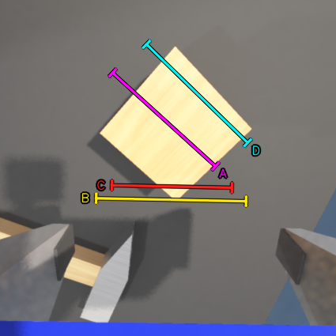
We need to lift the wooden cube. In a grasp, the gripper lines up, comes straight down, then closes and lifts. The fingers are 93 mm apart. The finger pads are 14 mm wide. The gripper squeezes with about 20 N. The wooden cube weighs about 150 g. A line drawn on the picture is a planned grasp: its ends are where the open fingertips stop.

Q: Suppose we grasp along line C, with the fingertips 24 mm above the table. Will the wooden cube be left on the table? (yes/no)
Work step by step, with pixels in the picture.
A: Open fingertips: (111, 185) and (231, 187)
Way in: clear.
The fingers overlap it by 39 mm from their tips.
They meet a corner or a slope.
That's too steep for friction to hold.
Answer: yes
